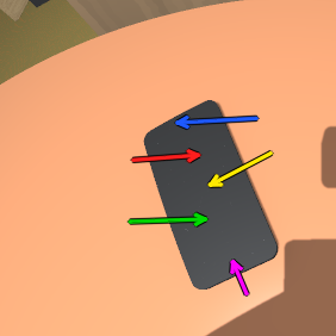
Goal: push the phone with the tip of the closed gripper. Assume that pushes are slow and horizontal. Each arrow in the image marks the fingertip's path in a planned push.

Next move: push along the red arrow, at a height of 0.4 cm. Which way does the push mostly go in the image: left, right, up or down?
right

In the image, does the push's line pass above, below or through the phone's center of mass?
Above it

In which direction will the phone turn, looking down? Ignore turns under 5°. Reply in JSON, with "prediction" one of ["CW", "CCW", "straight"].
{"prediction": "CW"}
